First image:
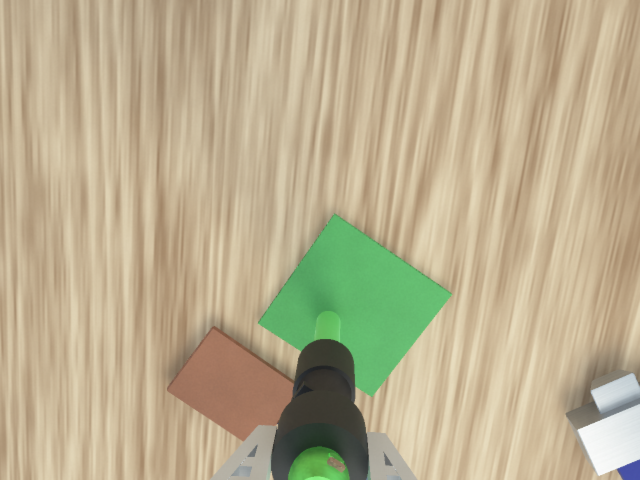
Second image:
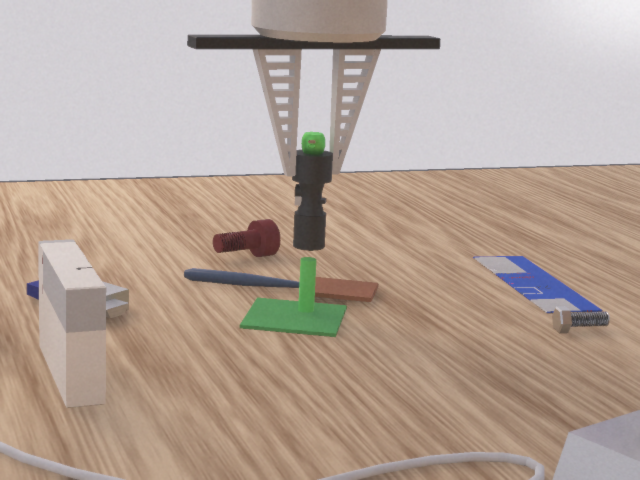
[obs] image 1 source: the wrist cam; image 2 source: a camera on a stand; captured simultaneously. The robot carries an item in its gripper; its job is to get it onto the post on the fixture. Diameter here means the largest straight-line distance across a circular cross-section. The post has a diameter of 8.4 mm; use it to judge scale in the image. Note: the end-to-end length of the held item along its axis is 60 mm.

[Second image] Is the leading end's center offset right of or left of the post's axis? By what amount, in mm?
Left, 0.2 mm
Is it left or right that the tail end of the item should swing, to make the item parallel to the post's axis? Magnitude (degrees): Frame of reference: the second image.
0°
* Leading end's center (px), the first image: [325, 364]
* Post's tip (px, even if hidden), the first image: [325, 355]
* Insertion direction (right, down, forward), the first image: [0.03, -0.24, 0.97]
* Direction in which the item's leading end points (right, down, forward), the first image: [0.02, -0.24, 0.97]
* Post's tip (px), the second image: [308, 259]
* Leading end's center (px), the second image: [308, 246]
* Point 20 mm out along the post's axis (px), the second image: [310, 222]
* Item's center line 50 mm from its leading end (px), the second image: [313, 152]
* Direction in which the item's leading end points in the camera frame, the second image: [-0.04, 0.97, 0.25]
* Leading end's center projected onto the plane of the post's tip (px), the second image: [308, 259]
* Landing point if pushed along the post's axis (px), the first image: [326, 355]
